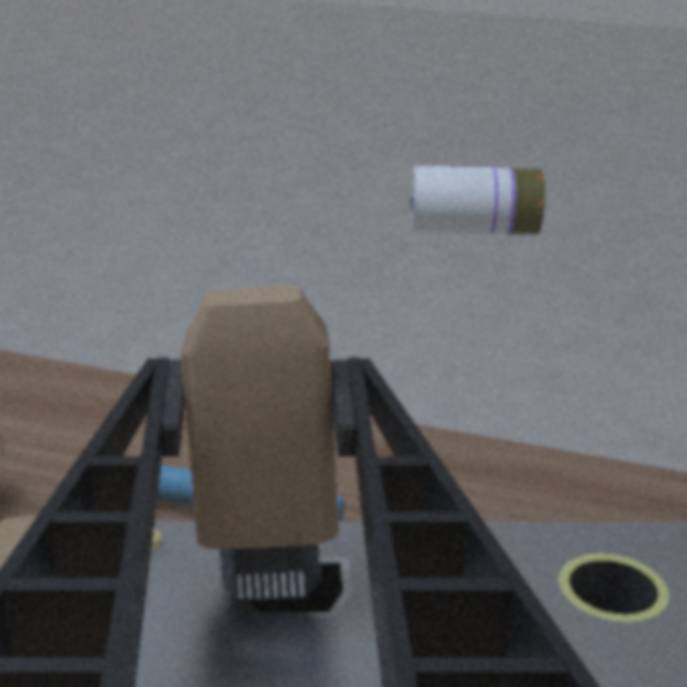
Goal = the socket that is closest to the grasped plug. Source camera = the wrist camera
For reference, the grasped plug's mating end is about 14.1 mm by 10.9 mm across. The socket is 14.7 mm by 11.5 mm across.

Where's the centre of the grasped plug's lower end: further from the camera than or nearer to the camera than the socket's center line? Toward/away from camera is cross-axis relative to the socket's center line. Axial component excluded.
Nearer
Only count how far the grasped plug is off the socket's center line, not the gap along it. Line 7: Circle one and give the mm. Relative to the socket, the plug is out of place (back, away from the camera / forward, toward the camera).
Forward, toward the camera, 2.2 mm
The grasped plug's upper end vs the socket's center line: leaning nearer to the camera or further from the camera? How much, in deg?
11° further
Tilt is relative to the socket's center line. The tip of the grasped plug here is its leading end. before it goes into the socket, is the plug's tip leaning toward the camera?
yes
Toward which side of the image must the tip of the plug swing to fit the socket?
Left
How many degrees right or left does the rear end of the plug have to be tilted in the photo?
4° right.
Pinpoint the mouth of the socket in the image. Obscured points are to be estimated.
(293, 586)
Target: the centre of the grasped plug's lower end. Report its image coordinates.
(271, 581)
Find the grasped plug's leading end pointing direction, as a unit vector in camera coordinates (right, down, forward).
[0.06, 0.97, 0.25]
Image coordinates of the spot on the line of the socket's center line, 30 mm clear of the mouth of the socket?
(295, 408)
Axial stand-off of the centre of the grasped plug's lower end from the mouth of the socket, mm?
2.6 mm
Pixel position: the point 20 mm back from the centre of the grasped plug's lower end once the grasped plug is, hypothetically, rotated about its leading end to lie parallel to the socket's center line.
(272, 463)
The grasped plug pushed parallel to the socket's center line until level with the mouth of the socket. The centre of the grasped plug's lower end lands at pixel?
(271, 596)
